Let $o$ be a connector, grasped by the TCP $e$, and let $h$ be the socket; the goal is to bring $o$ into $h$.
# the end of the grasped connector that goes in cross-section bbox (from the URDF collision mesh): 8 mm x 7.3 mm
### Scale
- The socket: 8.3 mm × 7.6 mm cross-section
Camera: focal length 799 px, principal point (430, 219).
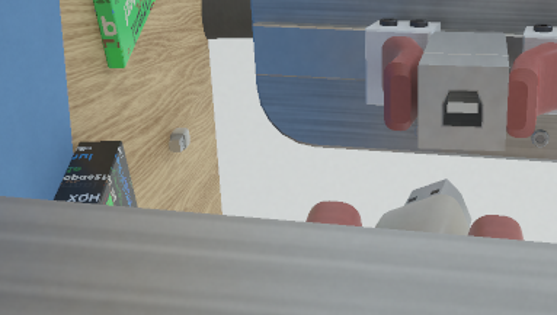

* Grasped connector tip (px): (438, 205)
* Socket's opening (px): (462, 108)
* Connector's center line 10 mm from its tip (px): (428, 228)
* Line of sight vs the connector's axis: 21 deg
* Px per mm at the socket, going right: 4.8
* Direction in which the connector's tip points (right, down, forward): [0.15, -0.34, 0.93]
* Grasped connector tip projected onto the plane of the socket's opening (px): (453, 118)
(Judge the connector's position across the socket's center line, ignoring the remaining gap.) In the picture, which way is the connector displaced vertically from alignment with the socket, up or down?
Down
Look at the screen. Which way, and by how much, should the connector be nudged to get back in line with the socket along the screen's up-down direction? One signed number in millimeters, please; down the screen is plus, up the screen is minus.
-2.1 mm
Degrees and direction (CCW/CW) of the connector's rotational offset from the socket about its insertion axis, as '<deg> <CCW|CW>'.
23 CCW
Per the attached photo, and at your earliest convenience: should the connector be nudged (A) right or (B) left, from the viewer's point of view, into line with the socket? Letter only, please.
A
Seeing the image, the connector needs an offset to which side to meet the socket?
The right
